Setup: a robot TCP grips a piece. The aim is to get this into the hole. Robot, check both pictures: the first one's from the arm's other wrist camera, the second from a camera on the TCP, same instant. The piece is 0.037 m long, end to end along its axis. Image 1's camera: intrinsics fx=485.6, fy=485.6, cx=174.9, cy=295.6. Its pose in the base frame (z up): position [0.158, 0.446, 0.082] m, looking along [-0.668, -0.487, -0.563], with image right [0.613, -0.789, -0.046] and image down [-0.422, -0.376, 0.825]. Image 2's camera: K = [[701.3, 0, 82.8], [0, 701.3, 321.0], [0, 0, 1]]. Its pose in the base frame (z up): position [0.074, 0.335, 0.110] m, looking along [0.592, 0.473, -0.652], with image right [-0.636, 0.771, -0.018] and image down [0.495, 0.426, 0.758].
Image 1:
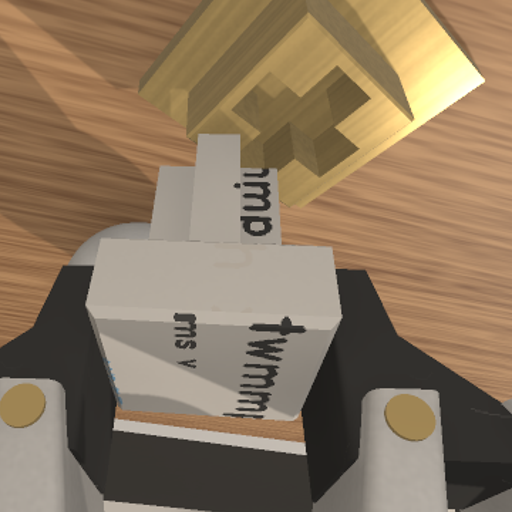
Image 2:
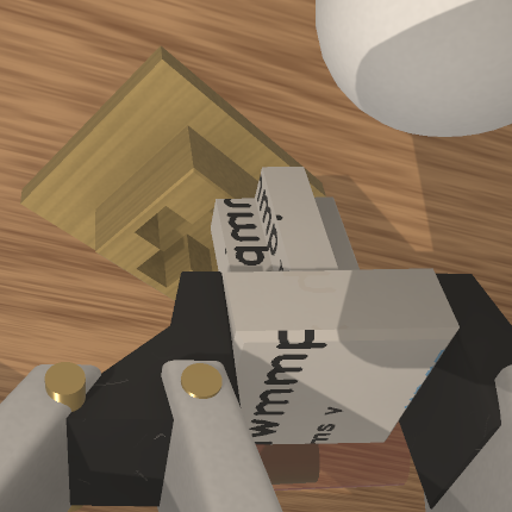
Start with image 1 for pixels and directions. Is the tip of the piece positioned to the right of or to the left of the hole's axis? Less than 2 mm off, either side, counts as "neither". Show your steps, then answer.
Tip at [217, 182], hole at [297, 130]
Gap along the axis ≈ 1.5 mm
Pushed straight in, it lands at [217, 176]
Its miss has a component of 83.1 px left
Scale that way ≈ 6.18 px/mm
Offset = 83.1 / 6.18 = 13.4 mm
Answer: Left
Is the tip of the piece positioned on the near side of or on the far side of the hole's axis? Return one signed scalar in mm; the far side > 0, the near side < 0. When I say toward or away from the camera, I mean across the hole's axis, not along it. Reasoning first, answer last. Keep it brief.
Image 1: tip at [217, 182], hole at [297, 130]
Image 2: tip at [270, 212], hole at [191, 247]
Let g be the gap along the axis, d the offset away from image 1's camera, and s the offset to the right in image 1
s ≈ -13.4 mm
In image 1 it looks 5.4 mm out along the axis: 0.62 g + 0.78 d + 0.1 s = 5.4
In image 2 it looks -4.0 mm out along the axis: 0.69 g - 0.72 d - 0.03 s = -4.0
Solving: g = 1.4 mm, d = 7.5 mm
Answer: 7.5
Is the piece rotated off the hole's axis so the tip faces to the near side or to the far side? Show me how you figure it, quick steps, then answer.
Tip at [217, 182]
30 mm back along its center line: [210, 331]
If it were straight, that would be at [217, 334]
The difference has a component of 3.6 px to the near side
At about 3.77 px/mm, that's 3.6 / 3.77 = 1.0 mm
Its rear end leans asin(1.0 / 30) = 2° that way, so its tip points to the far side
Answer: Far side
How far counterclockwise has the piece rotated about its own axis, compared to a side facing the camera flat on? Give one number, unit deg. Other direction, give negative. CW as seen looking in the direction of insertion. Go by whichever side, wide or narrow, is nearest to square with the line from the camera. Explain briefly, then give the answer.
Across its tip, its midline runs from [161, 181] to [274, 184]
Square to the camera, that would run from [161, 180] to [274, 184]
So it's rolled about 0°
Answer: 0
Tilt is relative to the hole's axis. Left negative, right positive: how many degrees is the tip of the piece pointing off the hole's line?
2°
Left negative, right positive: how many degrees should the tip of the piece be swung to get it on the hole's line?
-2°
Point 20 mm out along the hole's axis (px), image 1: [311, 225]
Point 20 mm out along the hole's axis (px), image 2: [201, 333]
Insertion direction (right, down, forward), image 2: [0.02, -0.76, 0.65]
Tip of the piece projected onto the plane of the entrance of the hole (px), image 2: [269, 207]
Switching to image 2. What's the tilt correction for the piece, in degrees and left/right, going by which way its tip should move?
2° right
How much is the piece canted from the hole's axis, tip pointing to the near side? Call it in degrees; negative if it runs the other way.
2
